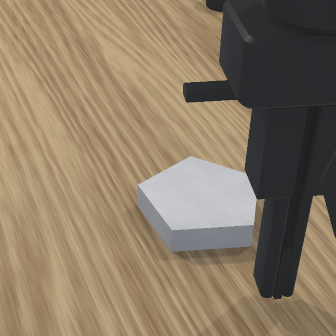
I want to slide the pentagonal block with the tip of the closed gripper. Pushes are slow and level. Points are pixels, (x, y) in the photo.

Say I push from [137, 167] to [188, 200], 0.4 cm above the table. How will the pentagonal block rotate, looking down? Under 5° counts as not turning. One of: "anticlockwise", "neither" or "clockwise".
neither

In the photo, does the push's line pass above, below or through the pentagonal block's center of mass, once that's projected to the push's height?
Through it

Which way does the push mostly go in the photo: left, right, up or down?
right
